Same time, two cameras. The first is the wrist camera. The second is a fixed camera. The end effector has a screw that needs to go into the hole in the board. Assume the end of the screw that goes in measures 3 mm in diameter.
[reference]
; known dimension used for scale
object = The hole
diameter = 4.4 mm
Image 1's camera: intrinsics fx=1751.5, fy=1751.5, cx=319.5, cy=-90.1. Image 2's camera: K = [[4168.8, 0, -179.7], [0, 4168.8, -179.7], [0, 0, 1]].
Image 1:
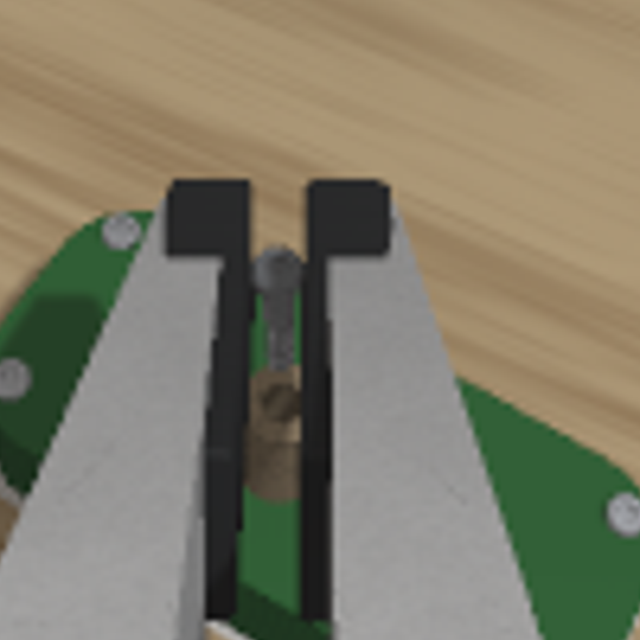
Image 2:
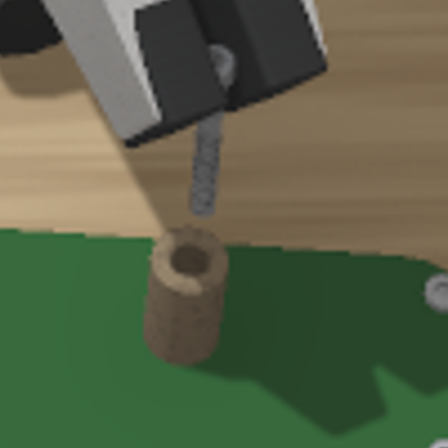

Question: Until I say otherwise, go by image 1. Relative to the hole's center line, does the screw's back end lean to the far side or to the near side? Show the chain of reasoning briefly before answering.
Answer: If it were straight, the screw would be seen about 26° from end-on
It's seen about 18° from end-on
Its back end leans 26 - 18 = 8° to the near side, so its leading end points to the far side
Answer: Near side
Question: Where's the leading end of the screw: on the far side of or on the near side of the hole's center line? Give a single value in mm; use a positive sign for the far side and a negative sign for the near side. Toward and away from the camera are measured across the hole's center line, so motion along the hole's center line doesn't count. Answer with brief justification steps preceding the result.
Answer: Image 1: leading end at (280, 358), hole at (284, 400)
Image 2: leading end at (202, 208), hole at (190, 258)
Let g be the gap along the axis, d the offset away from image 1's camera, and s the offset to the right in image 1
s ≈ -0.8 mm
In image 1 it looks 4.1 mm out along the axis: 0.42 g + 0.91 d = 4.1
In image 2 it looks 5.8 mm out along the axis: 0.53 g - 0.73 d - 0.42 s = 5.8
Solving: g = 10.1 mm, d = -0.2 mm
Answer: -0.2
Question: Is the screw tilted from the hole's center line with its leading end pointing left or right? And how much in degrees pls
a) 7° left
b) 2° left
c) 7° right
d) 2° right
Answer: d
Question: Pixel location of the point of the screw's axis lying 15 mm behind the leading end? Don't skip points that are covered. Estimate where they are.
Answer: (279, 307)
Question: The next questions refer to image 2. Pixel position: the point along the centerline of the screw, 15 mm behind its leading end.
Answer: (209, 120)
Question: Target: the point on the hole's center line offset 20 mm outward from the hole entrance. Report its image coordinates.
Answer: (202, 164)
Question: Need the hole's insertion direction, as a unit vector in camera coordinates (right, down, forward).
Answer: [0.00, 0.62, 0.79]
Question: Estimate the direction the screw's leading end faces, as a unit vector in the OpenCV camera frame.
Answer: [0.01, 0.72, 0.69]
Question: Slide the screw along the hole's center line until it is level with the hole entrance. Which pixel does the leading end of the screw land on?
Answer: (196, 255)
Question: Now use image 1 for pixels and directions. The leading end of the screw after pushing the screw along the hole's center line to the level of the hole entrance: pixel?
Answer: (276, 400)
